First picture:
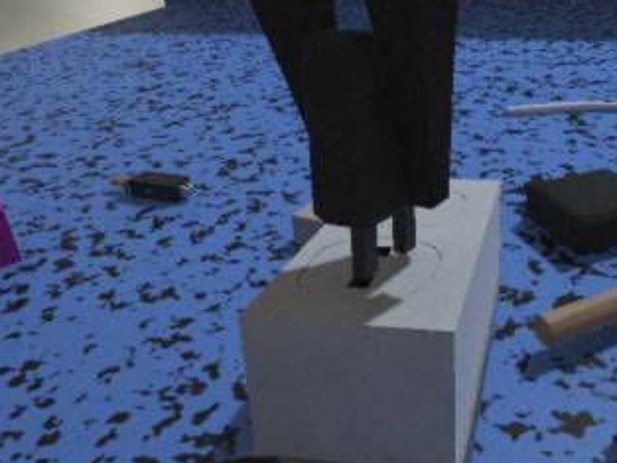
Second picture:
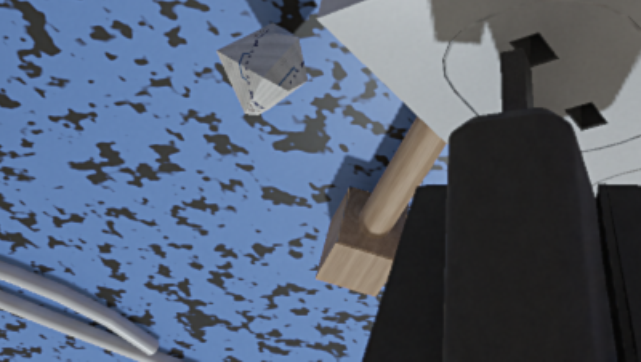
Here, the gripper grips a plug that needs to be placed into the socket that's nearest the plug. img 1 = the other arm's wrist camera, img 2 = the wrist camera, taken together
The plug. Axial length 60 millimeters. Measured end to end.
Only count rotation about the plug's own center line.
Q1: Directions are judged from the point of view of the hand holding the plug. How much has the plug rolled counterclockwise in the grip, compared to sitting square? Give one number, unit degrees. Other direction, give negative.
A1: 14

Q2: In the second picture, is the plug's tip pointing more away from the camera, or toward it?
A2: away

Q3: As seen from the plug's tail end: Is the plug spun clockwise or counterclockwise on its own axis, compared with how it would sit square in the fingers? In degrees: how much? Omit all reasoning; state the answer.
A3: counterclockwise, 14 degrees

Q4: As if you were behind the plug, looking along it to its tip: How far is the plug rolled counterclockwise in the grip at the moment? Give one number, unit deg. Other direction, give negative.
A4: 14
